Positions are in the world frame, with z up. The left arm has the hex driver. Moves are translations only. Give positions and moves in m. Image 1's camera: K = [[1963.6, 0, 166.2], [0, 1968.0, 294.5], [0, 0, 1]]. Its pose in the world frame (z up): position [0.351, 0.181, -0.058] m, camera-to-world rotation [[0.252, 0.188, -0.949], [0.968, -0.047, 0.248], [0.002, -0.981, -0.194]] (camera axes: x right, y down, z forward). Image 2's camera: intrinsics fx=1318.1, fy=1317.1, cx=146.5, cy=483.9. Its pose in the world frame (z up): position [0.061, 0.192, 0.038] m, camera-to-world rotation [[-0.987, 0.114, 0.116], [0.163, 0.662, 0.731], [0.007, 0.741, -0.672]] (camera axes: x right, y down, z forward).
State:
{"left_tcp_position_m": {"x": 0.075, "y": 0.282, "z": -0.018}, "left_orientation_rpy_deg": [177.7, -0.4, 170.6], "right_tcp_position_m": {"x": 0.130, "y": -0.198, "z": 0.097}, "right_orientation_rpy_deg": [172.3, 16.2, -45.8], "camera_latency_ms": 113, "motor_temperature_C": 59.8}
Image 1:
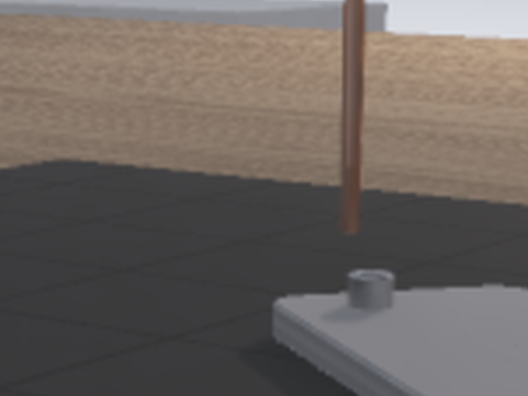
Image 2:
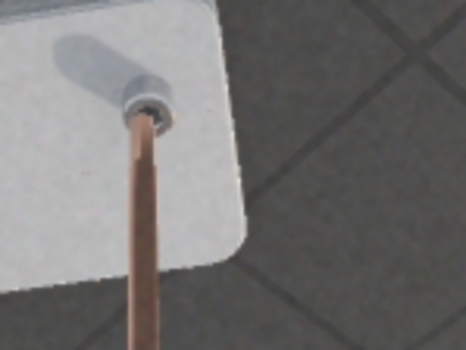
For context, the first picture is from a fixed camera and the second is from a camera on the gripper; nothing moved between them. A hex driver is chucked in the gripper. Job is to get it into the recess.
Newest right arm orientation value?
[172.3, 16.2, -45.8]
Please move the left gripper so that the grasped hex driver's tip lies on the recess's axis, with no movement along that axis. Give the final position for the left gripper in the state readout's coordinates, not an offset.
{"x": 0.075, "y": 0.286, "z": -0.018}
